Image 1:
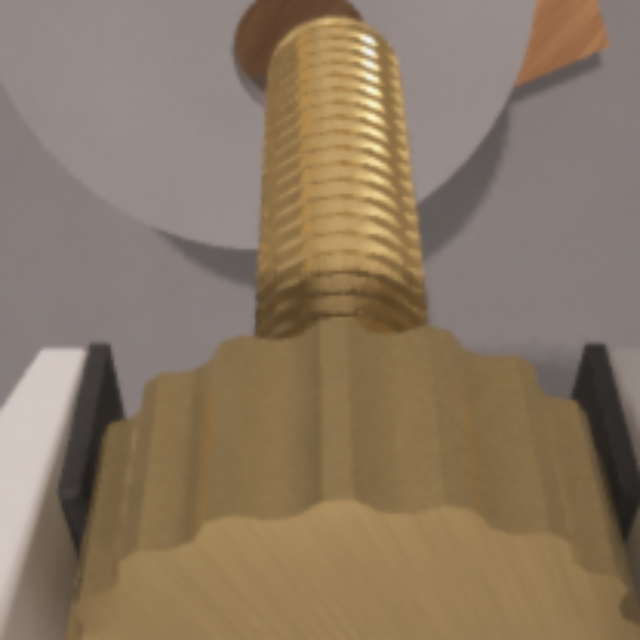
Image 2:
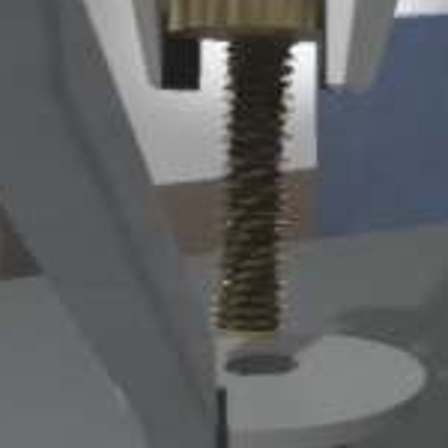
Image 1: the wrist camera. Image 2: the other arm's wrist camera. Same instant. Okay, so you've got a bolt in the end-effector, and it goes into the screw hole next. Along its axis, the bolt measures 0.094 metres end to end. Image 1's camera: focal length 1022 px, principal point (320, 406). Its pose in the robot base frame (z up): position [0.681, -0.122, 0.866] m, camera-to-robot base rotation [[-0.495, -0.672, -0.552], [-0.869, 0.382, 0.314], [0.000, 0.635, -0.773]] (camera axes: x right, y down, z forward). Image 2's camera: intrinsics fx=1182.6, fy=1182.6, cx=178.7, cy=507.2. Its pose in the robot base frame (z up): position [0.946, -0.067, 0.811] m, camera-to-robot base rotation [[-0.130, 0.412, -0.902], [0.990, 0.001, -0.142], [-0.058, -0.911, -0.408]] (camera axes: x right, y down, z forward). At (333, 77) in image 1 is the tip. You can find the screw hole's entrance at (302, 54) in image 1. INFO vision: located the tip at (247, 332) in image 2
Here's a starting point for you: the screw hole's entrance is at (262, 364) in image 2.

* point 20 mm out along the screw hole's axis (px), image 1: (300, 108)
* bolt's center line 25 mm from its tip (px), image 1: (337, 180)
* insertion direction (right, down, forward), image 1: [0.00, -0.63, 0.77]
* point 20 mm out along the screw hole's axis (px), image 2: (260, 293)
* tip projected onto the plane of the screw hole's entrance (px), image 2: (248, 362)
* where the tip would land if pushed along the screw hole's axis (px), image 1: (333, 55)
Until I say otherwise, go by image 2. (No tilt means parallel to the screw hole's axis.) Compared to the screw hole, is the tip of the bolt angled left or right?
Left.
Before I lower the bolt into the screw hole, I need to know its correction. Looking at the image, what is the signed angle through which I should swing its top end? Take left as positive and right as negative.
5°
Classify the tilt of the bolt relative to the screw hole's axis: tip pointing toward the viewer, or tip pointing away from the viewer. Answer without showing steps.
toward
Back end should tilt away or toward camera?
toward
